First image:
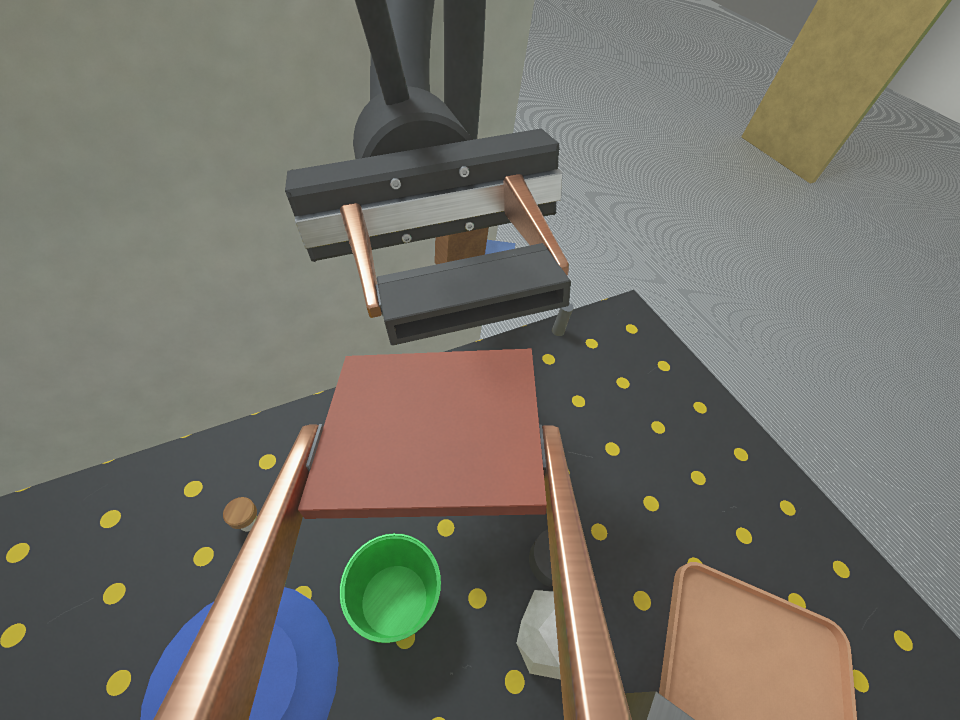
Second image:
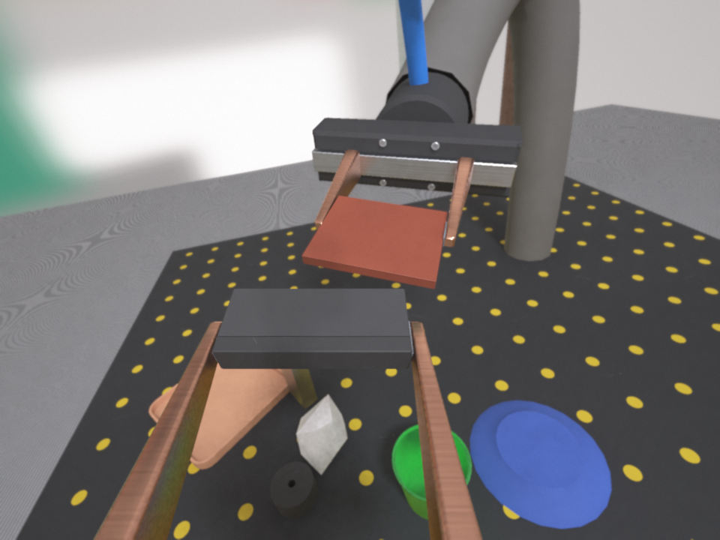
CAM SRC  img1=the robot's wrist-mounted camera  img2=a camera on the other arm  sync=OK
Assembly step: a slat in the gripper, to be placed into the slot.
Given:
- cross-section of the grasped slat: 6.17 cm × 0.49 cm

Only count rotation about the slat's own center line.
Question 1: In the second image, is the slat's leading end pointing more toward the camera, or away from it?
Toward
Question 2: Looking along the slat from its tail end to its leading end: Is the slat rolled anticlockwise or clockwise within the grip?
Anticlockwise
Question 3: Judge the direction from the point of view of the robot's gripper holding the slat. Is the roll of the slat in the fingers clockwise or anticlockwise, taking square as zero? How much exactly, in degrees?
Anticlockwise, 3°
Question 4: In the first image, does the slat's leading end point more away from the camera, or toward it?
Away
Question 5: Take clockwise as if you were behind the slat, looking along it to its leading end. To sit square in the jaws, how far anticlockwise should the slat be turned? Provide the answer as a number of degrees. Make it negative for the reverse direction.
-3
